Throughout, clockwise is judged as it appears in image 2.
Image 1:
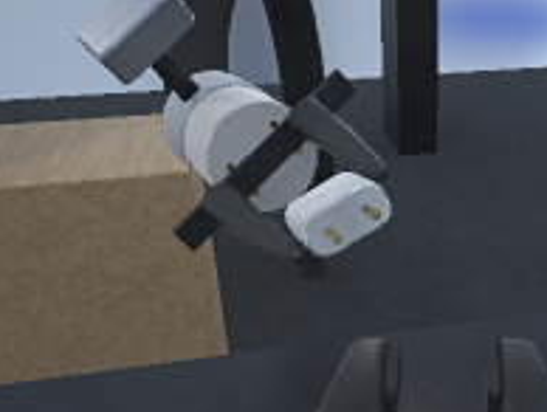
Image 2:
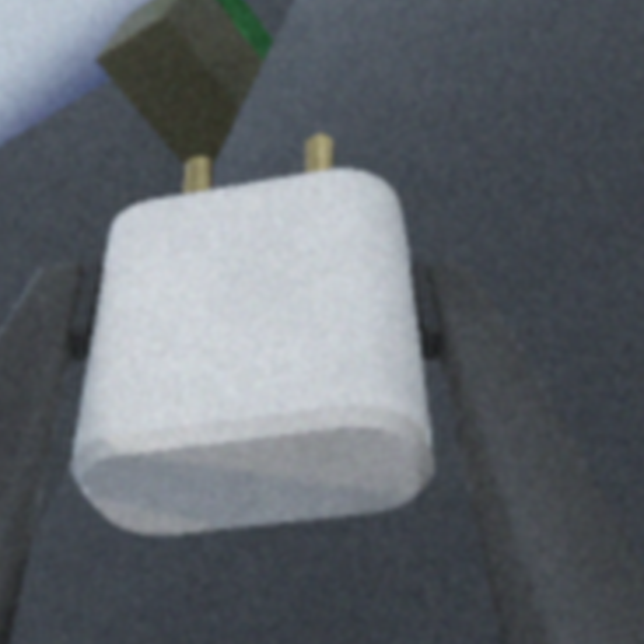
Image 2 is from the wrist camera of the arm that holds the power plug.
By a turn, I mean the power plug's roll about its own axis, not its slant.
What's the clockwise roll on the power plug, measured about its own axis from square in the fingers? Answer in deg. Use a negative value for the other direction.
-14.1

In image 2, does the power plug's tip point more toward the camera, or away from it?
Away
